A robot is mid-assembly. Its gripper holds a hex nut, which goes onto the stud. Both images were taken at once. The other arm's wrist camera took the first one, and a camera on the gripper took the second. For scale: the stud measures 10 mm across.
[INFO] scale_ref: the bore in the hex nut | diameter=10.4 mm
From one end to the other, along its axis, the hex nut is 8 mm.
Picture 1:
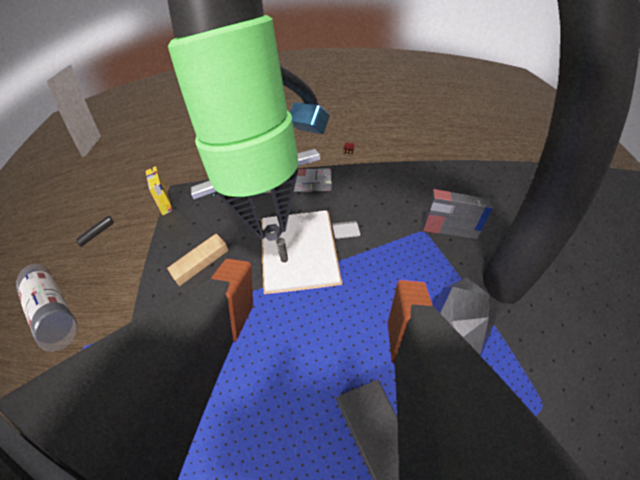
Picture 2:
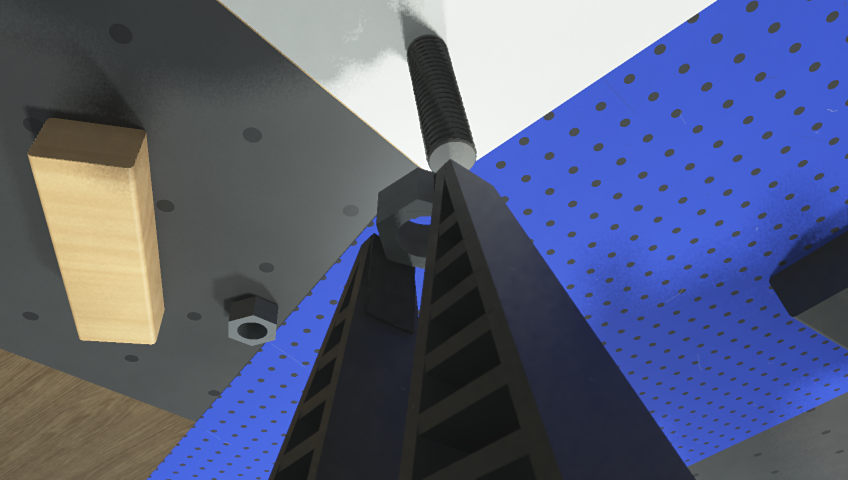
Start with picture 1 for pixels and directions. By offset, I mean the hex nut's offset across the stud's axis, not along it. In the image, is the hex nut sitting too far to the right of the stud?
No
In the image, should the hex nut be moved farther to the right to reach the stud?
Yes
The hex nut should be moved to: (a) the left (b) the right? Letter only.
b
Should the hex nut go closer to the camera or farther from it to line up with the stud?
Closer
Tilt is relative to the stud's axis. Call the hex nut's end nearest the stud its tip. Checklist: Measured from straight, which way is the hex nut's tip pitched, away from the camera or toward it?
The tip is pitched 7.7° toward the camera.
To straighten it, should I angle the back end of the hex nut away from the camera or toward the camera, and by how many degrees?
Toward the camera, 7.7 degrees
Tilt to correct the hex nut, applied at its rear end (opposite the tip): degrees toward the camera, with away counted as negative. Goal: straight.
7.7°
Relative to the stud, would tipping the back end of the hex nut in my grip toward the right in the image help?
Yes
